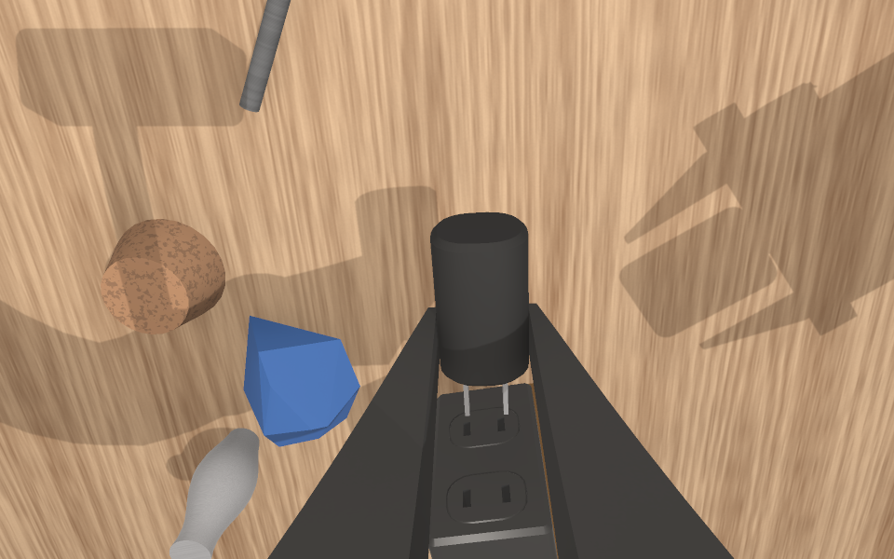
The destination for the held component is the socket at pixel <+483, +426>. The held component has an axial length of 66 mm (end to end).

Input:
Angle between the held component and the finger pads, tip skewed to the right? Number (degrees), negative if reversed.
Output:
0
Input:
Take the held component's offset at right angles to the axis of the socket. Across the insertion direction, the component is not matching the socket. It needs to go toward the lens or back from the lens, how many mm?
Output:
Back from the lens, 16.2 mm.
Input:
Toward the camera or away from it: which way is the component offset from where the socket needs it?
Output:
Toward
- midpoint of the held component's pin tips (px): x=486, y=409
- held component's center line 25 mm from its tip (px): x=483, y=346
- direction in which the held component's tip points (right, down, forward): [0.06, 0.89, 0.45]
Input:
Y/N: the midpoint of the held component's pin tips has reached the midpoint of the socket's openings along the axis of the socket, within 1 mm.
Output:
no
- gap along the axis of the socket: 19.7 mm
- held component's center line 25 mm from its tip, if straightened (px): x=474, y=347
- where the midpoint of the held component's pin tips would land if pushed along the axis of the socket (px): x=495, y=455
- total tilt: 7°
